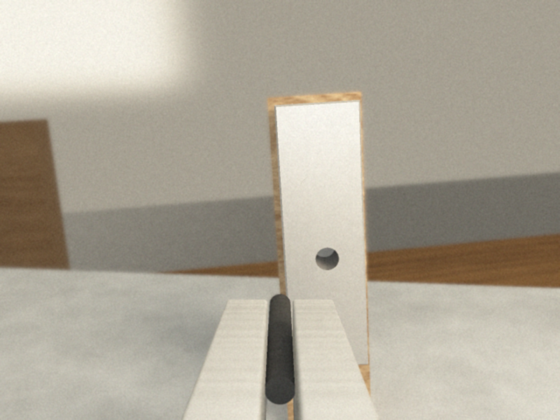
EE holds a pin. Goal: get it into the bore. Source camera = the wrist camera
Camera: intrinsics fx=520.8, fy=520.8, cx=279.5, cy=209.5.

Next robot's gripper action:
Shift the pin 15.3 mm to the right and 9.5 mm toward the viewer. Then push it straight in.
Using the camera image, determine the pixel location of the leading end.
(279, 303)
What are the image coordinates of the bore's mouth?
(327, 258)
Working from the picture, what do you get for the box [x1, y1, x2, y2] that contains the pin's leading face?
[269, 293, 290, 313]
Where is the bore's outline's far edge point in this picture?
(328, 270)
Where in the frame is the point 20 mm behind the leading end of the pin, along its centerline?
(279, 332)
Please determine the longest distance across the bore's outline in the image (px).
24 px
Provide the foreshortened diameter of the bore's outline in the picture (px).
22 px
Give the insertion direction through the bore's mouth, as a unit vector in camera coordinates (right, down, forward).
[0.01, -0.20, 0.98]
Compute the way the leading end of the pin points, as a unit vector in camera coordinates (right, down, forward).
[0.00, -0.18, 0.98]
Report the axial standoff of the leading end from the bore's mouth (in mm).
9.3 mm
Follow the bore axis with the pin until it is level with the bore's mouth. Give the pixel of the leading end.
(280, 292)
